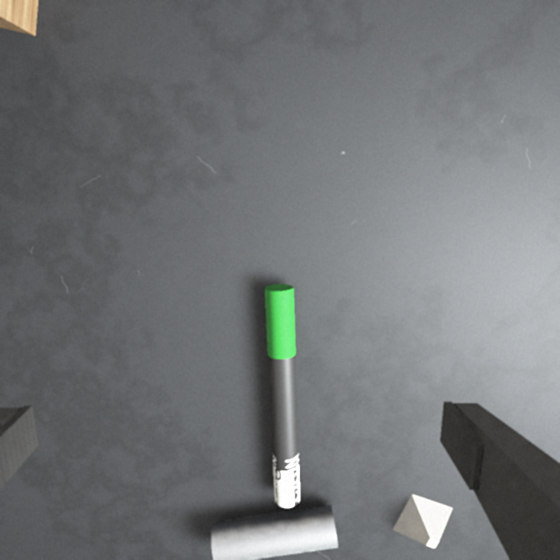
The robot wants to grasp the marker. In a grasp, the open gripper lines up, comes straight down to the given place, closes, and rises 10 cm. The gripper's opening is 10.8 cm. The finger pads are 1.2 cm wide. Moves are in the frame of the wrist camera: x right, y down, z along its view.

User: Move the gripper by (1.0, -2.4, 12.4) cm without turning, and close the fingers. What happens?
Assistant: The fingers miss it, and close on air.

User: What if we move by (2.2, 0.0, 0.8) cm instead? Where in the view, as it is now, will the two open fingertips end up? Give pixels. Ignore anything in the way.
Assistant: (131, 415) and (508, 411)

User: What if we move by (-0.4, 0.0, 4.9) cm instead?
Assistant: (96, 382) and (382, 379)

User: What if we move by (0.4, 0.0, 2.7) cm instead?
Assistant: (94, 397) and (423, 394)

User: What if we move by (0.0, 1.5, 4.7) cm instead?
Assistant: (105, 425) and (395, 422)

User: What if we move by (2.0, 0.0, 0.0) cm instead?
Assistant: (111, 425) and (515, 420)

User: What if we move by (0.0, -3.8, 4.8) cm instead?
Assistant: (106, 281) and (395, 279)
